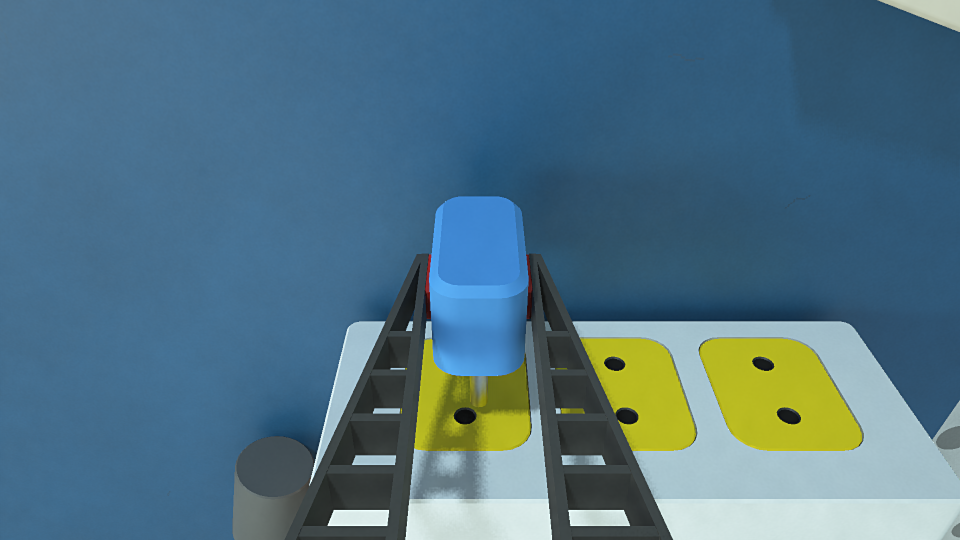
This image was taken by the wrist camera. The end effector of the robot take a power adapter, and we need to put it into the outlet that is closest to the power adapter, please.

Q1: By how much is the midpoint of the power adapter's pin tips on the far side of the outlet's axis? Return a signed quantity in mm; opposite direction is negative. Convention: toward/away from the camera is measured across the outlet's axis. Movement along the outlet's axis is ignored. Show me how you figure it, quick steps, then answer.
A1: Tip at (478, 375), outlet at (465, 388)
Gap along the axis ≈ 4.4 mm
Pushed straight in, it lands at (478, 387)
Its miss has a component of 1.2 px farther from the camera
Scale that way ≈ 2.73 px/mm
Offset = 1.2 / 2.73 = 0.4 mm
=> 0.4
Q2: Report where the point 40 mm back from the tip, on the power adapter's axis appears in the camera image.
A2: (478, 246)
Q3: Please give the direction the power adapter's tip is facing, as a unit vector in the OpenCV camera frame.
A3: [0.00, 0.81, 0.58]
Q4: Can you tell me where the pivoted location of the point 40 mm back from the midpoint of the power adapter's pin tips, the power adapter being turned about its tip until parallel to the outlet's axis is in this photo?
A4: (478, 246)
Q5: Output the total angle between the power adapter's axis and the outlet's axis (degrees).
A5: 0 degrees
